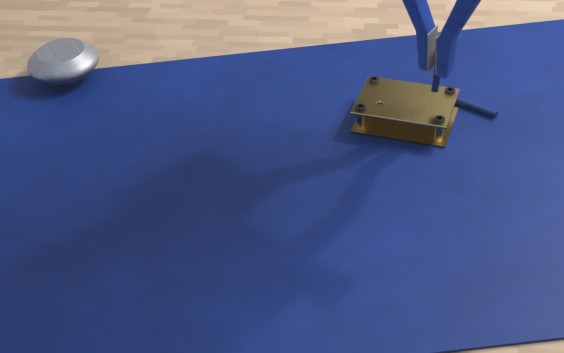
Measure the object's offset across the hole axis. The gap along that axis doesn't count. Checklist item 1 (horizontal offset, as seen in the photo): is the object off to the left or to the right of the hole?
Right
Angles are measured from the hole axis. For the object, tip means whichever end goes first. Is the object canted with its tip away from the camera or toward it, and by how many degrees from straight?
Tip toward the camera, 12.3°
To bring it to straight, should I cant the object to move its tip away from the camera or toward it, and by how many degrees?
Tip away from the camera, 12.3°
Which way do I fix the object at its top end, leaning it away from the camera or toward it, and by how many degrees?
Toward the camera, 12.3°
